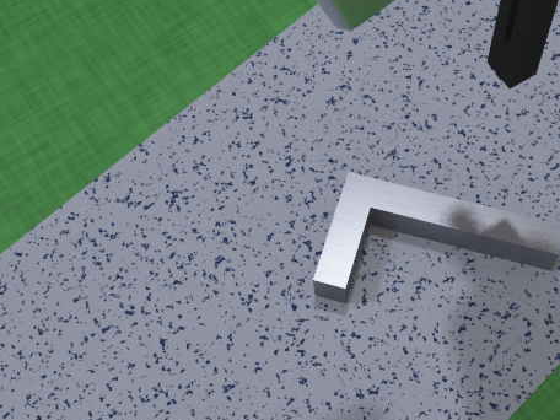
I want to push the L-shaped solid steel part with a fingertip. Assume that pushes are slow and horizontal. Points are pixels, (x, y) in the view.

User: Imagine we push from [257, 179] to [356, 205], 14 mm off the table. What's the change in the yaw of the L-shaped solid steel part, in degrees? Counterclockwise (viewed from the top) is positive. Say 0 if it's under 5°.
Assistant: 0
